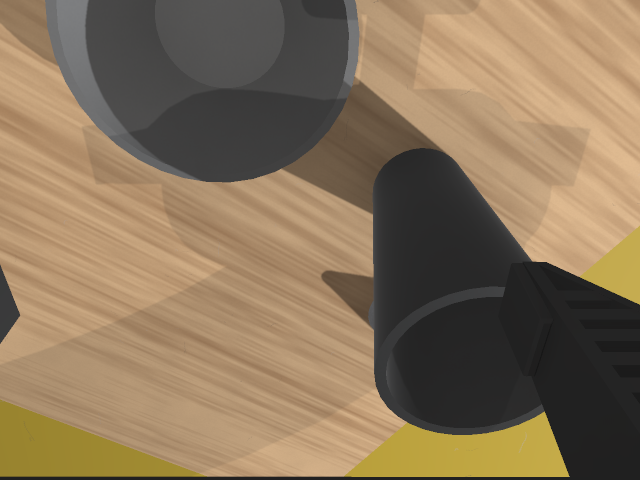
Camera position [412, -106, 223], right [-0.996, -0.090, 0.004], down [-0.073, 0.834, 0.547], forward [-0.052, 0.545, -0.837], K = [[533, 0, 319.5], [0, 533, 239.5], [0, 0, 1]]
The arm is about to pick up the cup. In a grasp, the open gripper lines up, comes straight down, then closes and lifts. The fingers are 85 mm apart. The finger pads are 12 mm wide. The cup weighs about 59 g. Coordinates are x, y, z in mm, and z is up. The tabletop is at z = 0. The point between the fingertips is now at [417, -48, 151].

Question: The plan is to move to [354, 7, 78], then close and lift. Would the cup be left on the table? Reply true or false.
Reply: false

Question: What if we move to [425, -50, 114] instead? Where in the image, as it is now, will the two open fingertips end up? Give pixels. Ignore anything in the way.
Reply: [52, 175] and [427, 177]

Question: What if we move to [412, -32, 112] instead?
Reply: [120, 242] and [459, 244]
